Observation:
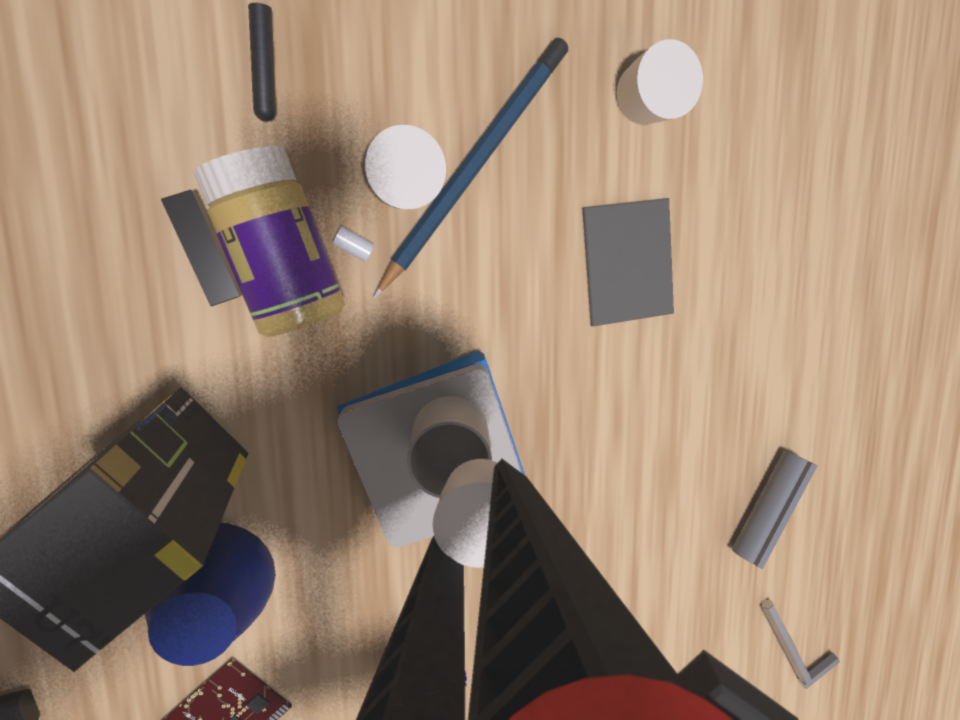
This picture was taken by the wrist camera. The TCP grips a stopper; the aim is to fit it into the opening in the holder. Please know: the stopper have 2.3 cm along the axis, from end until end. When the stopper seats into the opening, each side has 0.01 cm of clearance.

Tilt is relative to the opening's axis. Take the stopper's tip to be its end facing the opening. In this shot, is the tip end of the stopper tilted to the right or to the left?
It's tilted to the right.
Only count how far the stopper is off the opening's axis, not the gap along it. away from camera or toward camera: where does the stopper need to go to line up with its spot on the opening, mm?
toward camera, 7 mm
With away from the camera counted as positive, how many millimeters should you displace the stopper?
-7 mm
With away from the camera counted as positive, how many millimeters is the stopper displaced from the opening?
7 mm
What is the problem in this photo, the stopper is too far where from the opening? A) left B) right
B
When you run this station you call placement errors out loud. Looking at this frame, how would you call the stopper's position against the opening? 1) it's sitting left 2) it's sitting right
2
